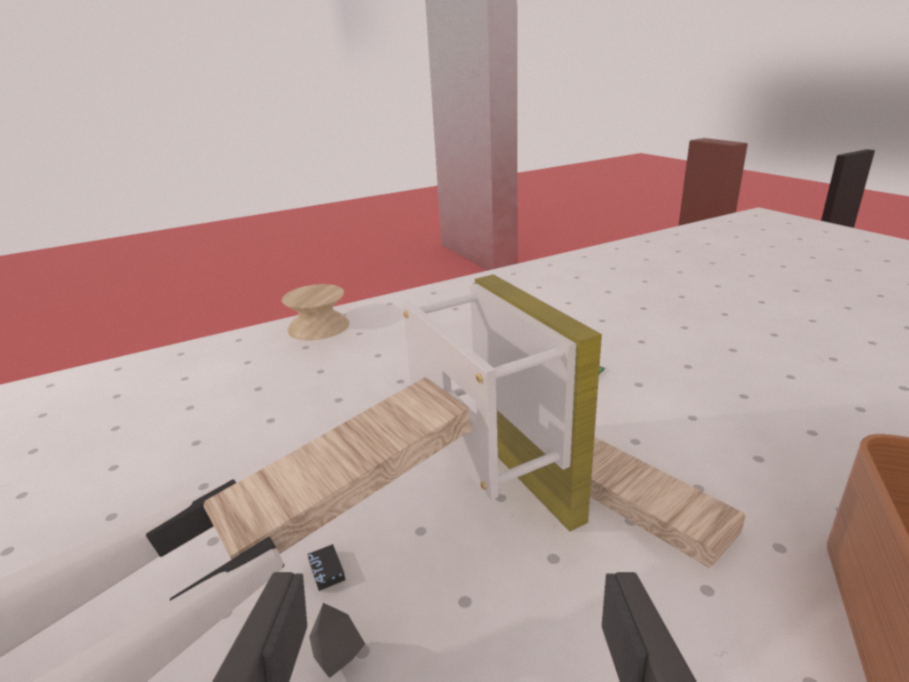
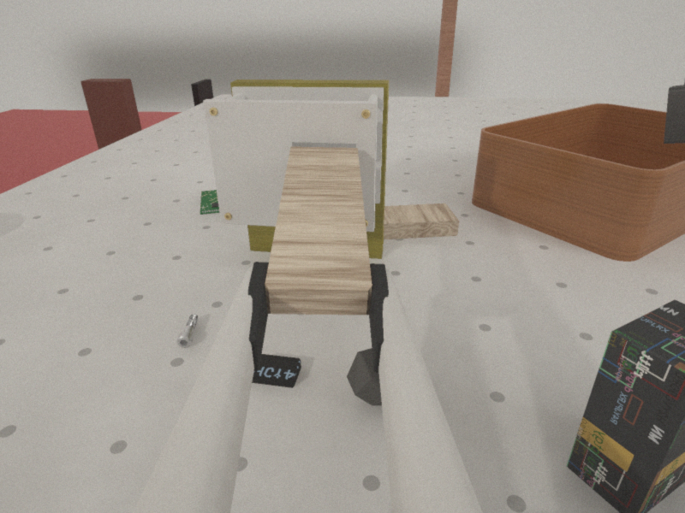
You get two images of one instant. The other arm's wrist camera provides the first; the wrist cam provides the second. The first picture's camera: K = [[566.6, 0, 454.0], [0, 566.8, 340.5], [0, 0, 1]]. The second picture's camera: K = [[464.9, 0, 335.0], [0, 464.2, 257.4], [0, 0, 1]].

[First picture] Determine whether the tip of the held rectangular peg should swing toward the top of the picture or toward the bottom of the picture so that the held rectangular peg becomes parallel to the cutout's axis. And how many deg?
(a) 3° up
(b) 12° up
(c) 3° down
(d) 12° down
d
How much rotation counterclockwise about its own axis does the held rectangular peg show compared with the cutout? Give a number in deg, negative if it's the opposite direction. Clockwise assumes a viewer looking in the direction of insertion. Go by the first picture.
-3
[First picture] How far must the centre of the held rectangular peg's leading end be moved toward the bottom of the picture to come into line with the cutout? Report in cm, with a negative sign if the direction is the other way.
-0.06
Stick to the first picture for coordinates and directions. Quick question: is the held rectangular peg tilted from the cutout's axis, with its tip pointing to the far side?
Yes
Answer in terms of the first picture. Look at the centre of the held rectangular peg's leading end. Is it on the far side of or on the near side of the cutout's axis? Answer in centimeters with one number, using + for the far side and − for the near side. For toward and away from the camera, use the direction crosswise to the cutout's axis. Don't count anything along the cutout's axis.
-0.11
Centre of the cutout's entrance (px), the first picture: [459, 397]
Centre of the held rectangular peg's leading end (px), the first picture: [449, 401]
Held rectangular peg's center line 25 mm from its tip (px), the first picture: [407, 426]
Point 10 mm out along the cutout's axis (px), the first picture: [441, 403]
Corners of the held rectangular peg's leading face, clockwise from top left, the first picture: [428, 378], [468, 407], [471, 425], [431, 395]
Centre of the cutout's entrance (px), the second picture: [323, 155]
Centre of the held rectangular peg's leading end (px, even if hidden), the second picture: [324, 158]
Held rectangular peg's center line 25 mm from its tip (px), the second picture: [323, 179]
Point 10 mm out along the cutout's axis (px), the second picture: [320, 160]
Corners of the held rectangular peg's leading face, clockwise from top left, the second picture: [293, 147], [355, 149], [354, 168], [293, 167]
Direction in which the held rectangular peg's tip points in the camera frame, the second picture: [0.00, -0.59, 0.81]
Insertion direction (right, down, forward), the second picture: [0.16, -0.48, 0.86]
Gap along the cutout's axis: 0.60 cm
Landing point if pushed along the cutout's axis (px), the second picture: [326, 155]
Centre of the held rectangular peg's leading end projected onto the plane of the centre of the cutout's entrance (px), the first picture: [460, 397]
